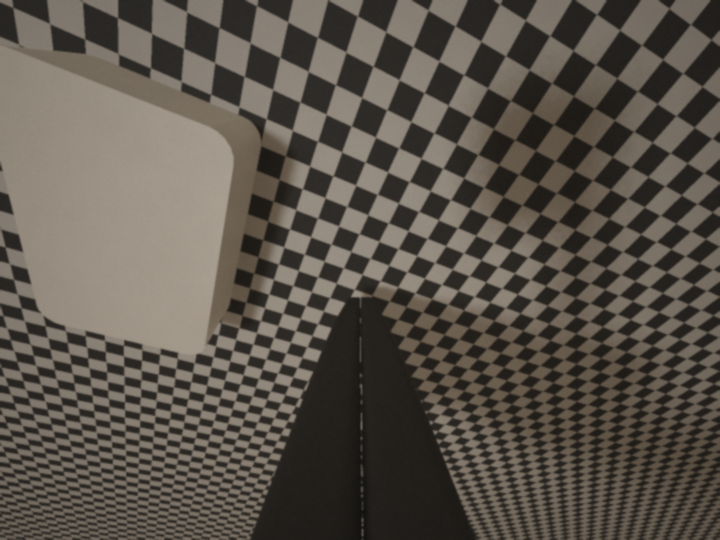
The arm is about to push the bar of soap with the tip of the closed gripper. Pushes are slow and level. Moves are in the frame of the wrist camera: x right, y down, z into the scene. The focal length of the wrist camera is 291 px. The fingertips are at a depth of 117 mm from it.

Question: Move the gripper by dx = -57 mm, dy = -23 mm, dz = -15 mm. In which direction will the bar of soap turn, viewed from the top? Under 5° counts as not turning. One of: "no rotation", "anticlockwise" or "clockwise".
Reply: no rotation

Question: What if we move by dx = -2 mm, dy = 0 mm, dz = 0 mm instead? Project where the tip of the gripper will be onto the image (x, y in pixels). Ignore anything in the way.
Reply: (356, 303)

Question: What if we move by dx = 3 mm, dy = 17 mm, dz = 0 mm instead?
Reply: (367, 345)
